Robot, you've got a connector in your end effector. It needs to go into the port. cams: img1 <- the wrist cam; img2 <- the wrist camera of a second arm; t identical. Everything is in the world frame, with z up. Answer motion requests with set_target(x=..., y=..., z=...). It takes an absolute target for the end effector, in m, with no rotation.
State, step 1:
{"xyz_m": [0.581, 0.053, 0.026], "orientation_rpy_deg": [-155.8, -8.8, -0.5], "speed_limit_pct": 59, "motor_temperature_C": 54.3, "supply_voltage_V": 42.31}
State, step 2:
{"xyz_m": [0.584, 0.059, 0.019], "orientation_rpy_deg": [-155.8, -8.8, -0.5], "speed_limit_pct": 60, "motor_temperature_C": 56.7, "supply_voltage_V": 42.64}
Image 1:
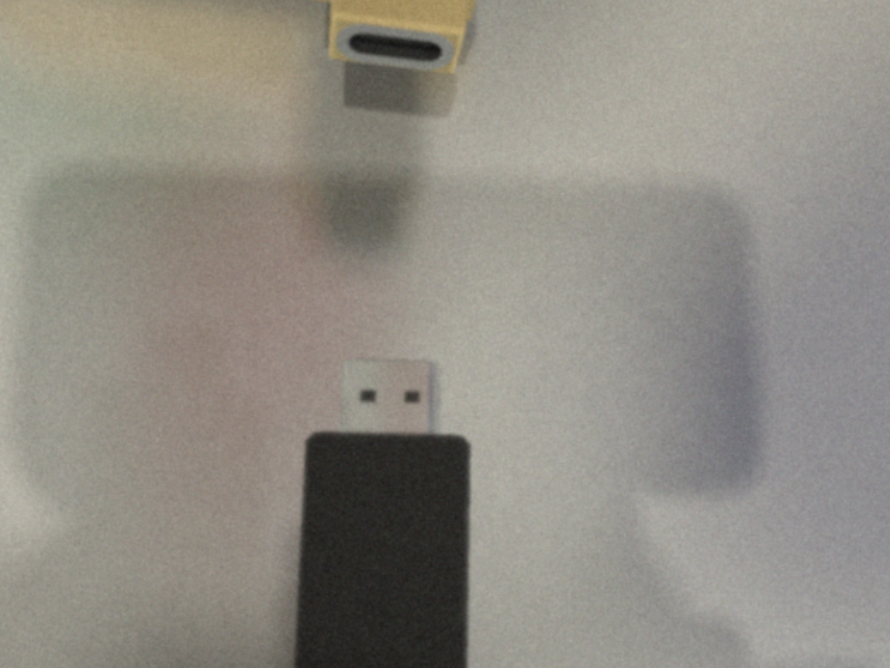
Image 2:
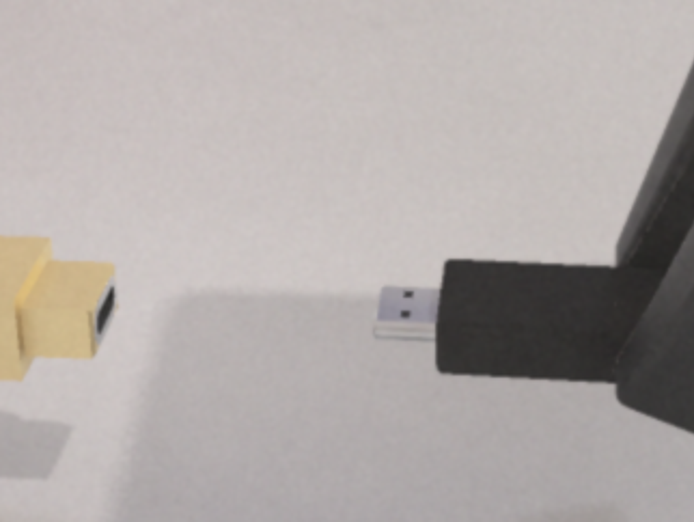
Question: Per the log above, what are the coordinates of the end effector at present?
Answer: [0.584, 0.059, 0.019]
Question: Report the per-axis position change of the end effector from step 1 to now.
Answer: [0.003, 0.006, -0.007]
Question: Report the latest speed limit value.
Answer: 60%
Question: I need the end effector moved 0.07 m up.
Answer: set_target(x=0.584, y=0.059, z=0.089)
